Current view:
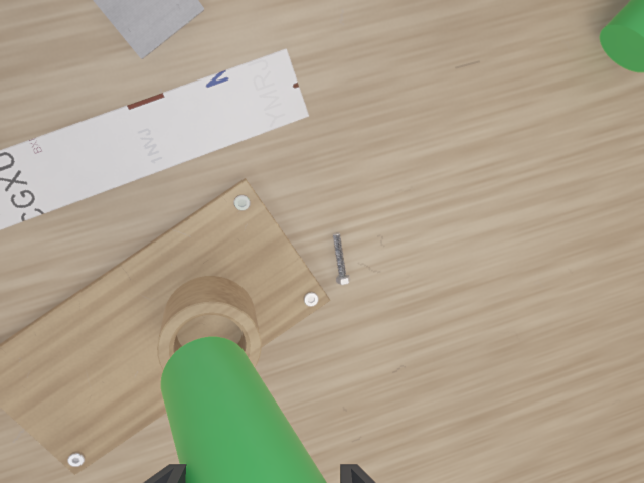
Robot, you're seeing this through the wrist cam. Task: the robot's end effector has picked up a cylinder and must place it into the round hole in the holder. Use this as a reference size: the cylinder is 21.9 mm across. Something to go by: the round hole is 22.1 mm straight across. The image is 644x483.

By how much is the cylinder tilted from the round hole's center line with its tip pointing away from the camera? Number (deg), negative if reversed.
2

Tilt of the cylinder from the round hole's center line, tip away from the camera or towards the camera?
away

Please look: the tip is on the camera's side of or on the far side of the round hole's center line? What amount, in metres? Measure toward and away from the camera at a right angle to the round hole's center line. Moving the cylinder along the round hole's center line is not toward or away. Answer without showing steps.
0.0095 m to the camera's side

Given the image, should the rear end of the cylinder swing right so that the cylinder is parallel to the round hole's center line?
no

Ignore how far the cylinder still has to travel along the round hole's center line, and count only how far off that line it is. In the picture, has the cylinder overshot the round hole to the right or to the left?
It has overshot to the left.

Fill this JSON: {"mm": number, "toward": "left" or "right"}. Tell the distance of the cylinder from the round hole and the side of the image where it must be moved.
{"mm": 0.9, "toward": "right"}

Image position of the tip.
(206, 378)

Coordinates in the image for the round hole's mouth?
(210, 349)

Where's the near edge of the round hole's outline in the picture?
(210, 316)

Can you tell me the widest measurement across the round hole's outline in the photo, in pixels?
73

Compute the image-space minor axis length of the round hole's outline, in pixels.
64

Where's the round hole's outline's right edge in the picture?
(246, 348)

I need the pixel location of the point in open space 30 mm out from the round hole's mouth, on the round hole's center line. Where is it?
(210, 404)

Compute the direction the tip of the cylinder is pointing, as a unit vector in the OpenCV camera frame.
[-0.40, -0.24, 0.89]

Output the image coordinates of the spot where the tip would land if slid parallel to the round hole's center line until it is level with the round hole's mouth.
(207, 321)
